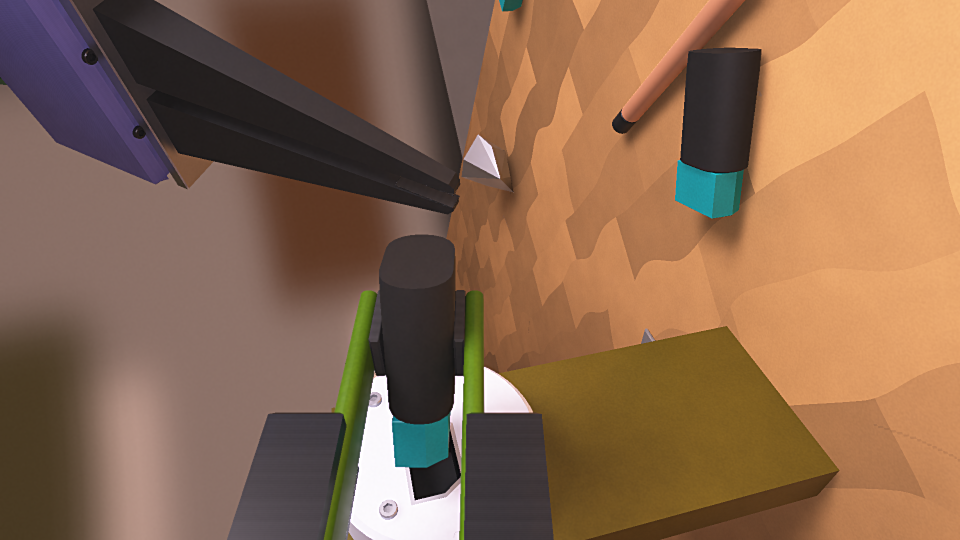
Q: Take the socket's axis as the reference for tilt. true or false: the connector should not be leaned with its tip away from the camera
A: false
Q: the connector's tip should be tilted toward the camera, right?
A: no
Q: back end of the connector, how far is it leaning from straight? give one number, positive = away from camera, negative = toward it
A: +12.8°
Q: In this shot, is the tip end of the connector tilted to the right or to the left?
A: It's tilted to the left.
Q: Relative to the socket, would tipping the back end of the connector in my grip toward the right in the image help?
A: No
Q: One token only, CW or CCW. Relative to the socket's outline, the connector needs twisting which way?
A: CCW
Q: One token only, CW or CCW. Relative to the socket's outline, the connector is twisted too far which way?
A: CW
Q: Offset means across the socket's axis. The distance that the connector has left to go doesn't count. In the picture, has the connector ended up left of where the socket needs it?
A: Yes
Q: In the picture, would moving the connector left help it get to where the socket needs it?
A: No
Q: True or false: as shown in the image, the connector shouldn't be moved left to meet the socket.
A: True
